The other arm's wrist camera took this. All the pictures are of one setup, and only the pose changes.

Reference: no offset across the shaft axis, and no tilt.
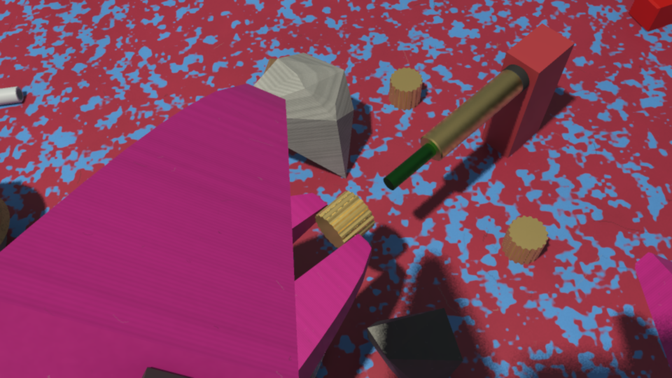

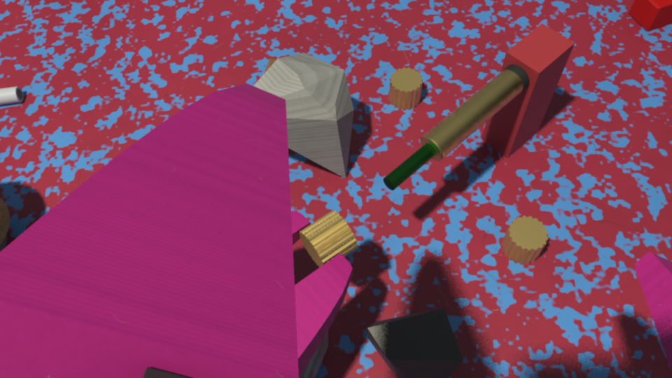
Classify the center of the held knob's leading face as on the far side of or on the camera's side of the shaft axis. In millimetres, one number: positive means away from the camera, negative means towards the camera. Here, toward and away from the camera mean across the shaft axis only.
3.5

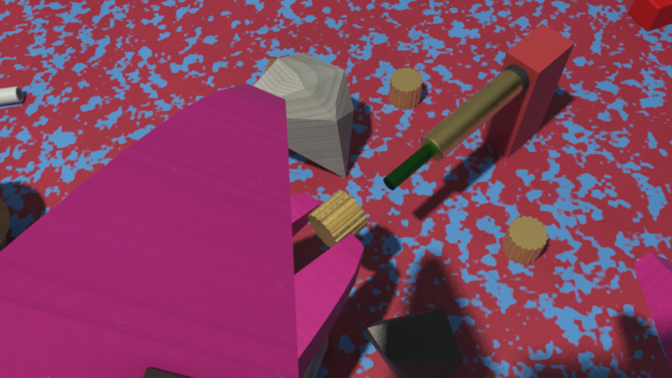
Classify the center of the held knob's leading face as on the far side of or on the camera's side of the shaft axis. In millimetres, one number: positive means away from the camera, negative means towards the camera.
0.5

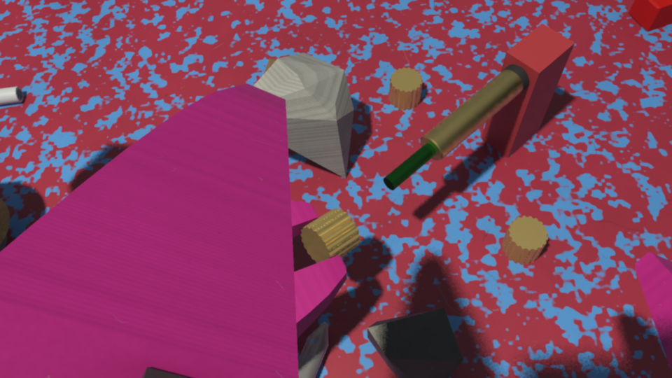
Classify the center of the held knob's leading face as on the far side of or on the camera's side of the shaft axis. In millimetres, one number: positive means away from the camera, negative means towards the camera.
6.1
